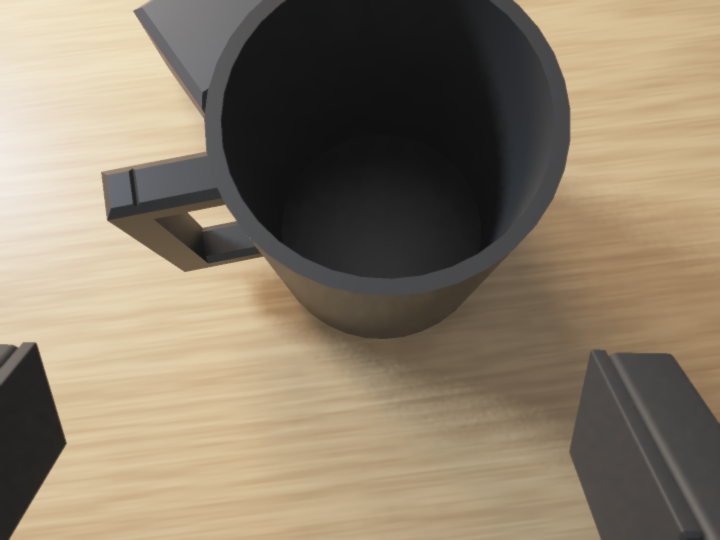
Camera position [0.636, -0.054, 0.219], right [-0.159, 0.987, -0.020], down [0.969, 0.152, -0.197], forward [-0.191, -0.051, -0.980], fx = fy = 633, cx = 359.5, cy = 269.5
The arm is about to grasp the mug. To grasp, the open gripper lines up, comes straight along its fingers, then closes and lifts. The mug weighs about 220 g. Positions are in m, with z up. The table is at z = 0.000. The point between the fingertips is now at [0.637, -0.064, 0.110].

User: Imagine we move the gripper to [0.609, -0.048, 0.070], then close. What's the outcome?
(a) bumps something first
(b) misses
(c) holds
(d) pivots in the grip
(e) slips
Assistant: e

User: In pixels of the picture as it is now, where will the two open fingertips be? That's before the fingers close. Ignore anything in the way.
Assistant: [227, 287] and [602, 291]

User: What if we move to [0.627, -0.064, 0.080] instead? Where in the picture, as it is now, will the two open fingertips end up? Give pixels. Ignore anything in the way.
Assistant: [132, 348] and [539, 353]

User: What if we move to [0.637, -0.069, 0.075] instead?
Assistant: [108, 391] and [506, 397]

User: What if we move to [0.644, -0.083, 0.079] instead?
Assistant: [30, 413] and [440, 419]
